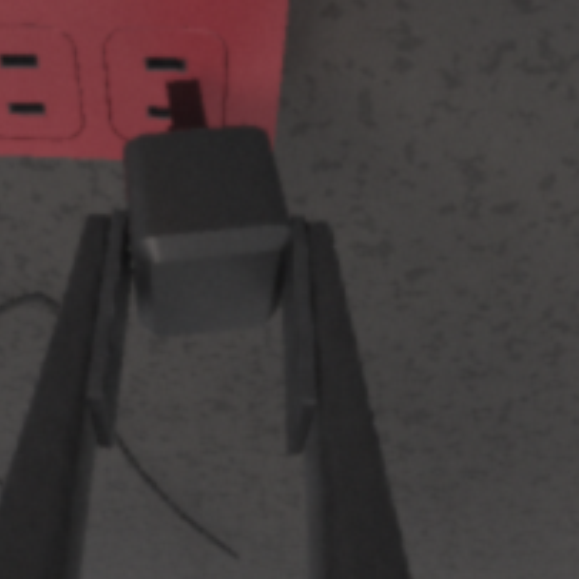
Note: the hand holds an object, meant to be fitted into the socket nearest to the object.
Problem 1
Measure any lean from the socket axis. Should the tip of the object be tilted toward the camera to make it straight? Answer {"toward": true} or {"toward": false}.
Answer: {"toward": false}
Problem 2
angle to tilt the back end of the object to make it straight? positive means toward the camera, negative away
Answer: +5°
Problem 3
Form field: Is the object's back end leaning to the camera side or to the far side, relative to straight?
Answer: The back end leans 5° to the far side.
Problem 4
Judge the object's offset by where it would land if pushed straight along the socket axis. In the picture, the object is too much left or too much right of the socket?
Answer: Too much right
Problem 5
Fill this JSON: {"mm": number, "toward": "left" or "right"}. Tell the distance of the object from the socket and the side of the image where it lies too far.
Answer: {"mm": 3, "toward": "right"}
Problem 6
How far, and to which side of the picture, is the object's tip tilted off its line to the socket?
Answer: 10° to the left
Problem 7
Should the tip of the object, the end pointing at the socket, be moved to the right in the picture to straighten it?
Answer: Yes
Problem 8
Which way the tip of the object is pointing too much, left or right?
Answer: It points too much to the left.
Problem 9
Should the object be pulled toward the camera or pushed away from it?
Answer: pushed
